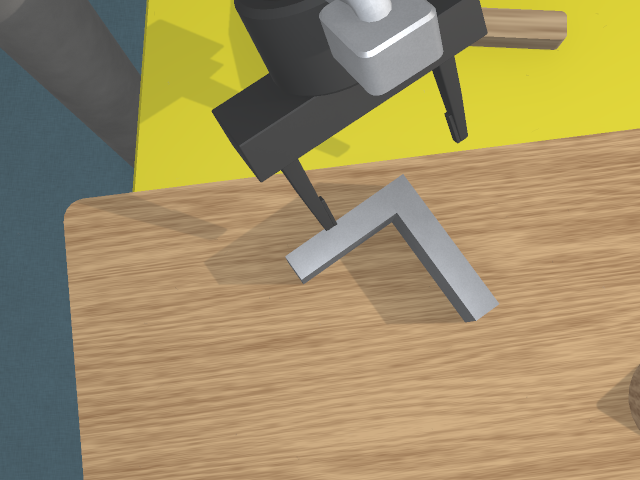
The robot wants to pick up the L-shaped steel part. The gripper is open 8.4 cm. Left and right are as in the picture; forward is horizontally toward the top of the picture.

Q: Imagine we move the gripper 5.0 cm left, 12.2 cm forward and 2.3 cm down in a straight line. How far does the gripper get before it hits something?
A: All the way
